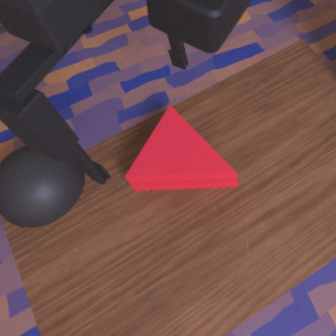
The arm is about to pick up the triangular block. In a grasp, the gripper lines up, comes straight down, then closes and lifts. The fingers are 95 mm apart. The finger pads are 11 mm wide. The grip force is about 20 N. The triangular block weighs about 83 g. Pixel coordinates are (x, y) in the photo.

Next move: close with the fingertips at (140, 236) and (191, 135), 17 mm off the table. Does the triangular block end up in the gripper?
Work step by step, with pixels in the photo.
Way in: a finger hits the triangular block at (184, 124).
Answer: No
